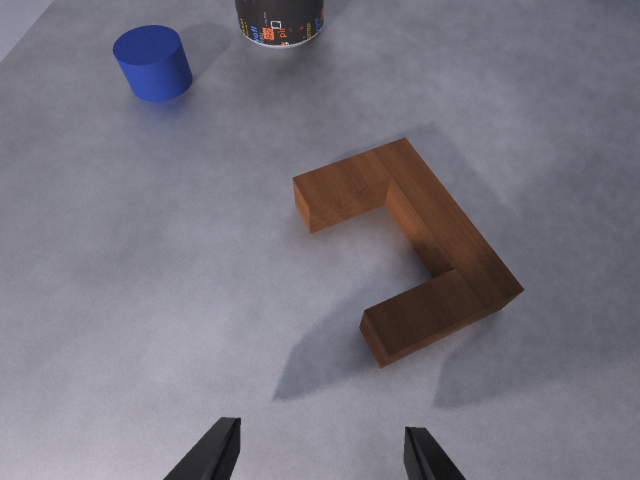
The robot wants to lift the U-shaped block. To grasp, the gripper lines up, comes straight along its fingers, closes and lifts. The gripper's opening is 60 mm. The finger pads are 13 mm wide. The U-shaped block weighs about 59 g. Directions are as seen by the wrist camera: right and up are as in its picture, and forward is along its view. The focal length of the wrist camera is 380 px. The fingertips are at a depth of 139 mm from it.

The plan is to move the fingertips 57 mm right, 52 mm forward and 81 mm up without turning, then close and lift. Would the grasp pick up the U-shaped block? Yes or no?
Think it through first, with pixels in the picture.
Open fingertips: (374, 222) and (494, 226)
Their height above the table: 15 mm
Way in: clear.
The fingers overlap it by 17 mm from their tips.
Width at the pads: 33 mm
Once gripped, the pads press on it head-on.
Weight: about 59 g
Center of mass: (406, 236)
The pads can hold that.
Answer: Yes
